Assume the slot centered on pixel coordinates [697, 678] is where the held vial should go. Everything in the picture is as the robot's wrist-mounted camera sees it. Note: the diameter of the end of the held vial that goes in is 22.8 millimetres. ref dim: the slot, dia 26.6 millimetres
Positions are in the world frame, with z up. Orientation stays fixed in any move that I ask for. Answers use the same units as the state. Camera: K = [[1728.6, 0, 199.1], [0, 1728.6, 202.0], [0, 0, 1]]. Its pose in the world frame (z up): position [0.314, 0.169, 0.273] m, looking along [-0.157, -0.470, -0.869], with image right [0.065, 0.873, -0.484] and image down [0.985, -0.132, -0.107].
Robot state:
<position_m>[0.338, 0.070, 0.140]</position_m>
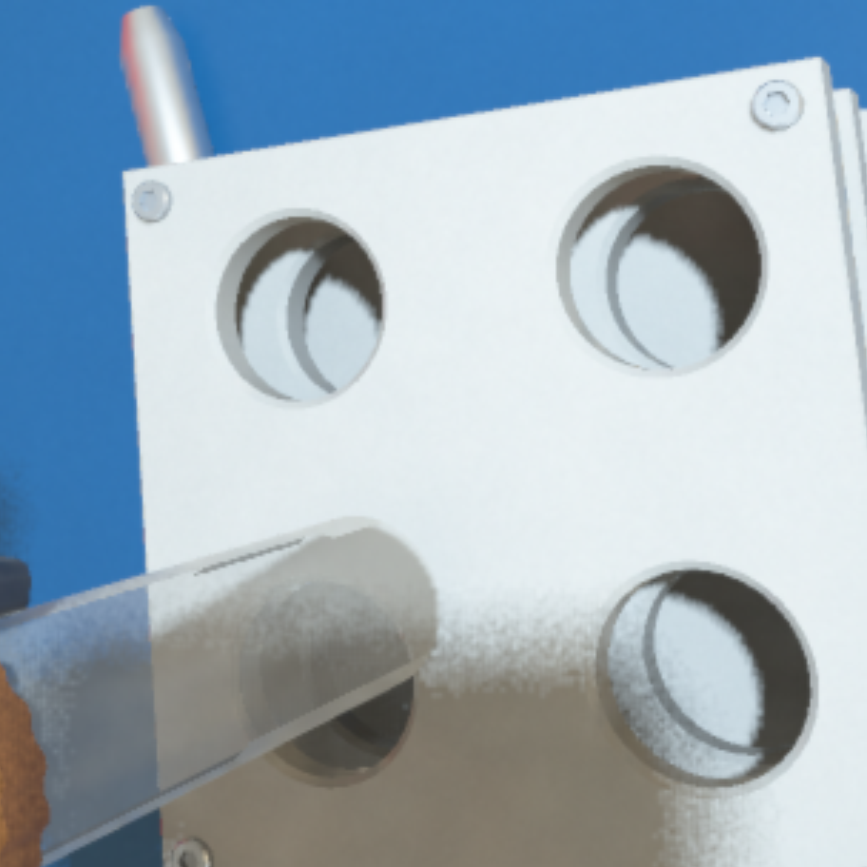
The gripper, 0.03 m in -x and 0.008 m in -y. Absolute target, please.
[0.308, 0.062, 0.140]
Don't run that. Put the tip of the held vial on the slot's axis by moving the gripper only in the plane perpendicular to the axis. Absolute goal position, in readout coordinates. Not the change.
[0.349, 0.111, 0.140]
